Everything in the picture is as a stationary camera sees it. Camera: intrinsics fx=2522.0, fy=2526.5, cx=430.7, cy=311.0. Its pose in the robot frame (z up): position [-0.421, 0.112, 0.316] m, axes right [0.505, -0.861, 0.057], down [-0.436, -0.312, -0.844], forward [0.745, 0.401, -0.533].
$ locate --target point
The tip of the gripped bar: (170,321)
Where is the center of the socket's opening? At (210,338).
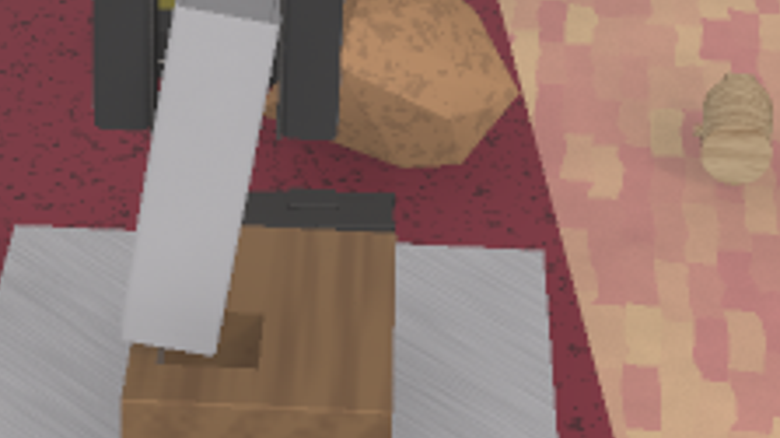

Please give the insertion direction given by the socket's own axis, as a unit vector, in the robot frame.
[0.00, 0.00, -1.00]
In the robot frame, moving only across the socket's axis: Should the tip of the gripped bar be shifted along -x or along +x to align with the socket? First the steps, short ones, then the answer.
Move right ≈ 8.2 mm, along [0.57, -0.82, 0.00]
Move to the far side ≈ -0.8 mm, along [0.82, 0.57, 0.00]
x: 8.2 × 0.57 + -0.8 × 0.82 = 4.0 mm
So: +x
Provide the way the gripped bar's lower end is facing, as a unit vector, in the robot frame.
[-0.08, 0.13, -0.99]
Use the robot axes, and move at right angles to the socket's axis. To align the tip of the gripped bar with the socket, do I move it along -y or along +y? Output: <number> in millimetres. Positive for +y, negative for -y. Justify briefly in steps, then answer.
Move right ≈ 8.2 mm, along [0.57, -0.82, 0.00]
Move to the far side ≈ -0.8 mm, along [0.82, 0.57, 0.00]
y: 8.2 × -0.82 + -0.8 × 0.57 = -7.2 mm
So: -7.2
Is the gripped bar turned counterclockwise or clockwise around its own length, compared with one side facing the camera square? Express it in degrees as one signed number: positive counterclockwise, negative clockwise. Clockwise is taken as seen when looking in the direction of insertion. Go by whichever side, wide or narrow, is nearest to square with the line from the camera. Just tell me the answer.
1
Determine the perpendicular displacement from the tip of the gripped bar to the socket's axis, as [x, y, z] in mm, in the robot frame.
[4.0, -7.2, 0.0]
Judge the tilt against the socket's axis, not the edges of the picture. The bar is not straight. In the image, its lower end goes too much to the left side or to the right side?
left
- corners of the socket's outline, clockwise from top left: (164,309), (264,313), (258,368), (155,364)
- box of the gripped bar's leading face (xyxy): [117, 287, 222, 356]
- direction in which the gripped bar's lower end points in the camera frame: [-0.21, 0.83, 0.52]
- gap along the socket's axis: 3.6 mm
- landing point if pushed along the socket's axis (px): (170,336)
